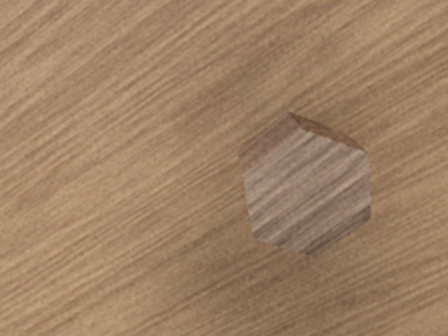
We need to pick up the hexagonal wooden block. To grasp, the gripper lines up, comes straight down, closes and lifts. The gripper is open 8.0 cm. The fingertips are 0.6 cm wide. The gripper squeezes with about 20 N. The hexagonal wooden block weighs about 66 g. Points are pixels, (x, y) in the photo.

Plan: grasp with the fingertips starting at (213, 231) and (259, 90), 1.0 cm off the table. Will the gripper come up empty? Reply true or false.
true
